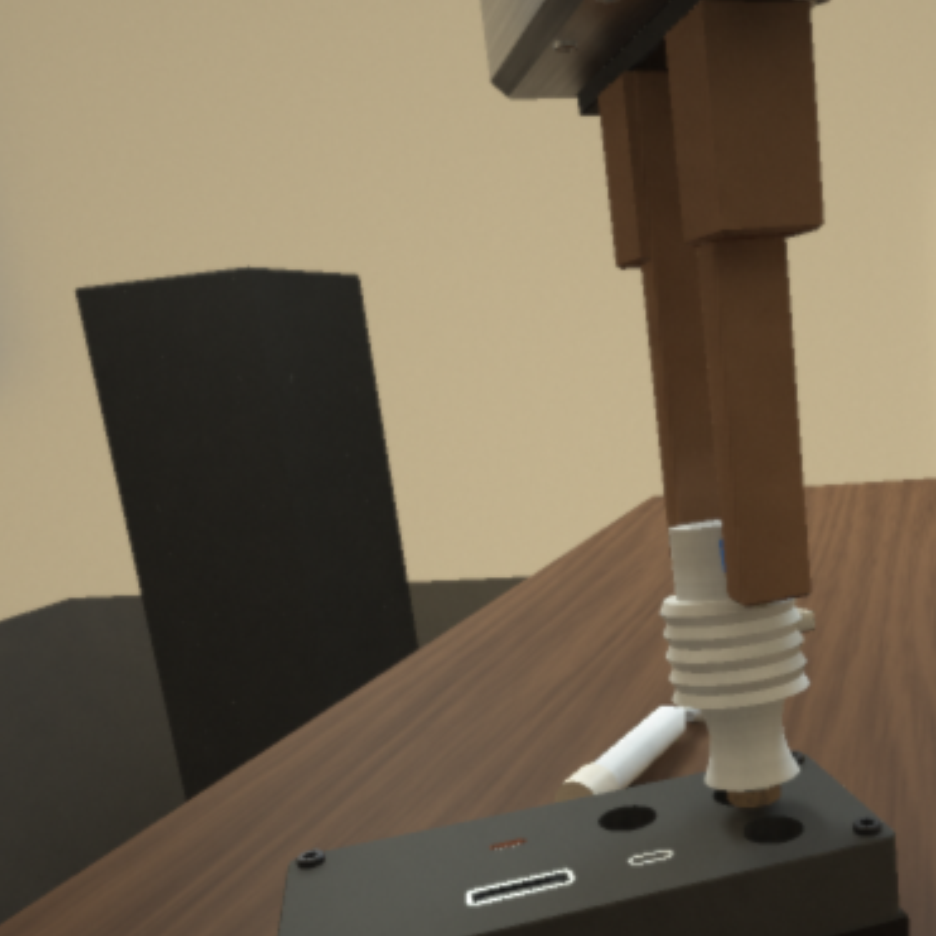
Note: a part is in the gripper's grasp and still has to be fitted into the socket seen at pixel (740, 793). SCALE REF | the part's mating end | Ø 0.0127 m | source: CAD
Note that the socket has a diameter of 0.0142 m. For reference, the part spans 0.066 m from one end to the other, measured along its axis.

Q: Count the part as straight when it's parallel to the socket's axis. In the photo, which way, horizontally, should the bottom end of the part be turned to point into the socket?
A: Left

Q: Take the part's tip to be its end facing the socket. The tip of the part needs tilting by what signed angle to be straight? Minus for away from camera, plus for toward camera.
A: -6°

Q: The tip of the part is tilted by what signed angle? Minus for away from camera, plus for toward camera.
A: +6°

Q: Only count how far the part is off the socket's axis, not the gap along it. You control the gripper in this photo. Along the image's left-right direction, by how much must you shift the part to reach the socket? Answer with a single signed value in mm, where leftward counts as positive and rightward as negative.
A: +3.3 mm

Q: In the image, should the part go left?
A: Yes

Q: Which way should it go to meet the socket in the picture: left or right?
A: Left

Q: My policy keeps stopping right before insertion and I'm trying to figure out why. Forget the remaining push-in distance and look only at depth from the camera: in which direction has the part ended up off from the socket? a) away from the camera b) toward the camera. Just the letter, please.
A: b

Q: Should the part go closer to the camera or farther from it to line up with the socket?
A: Farther
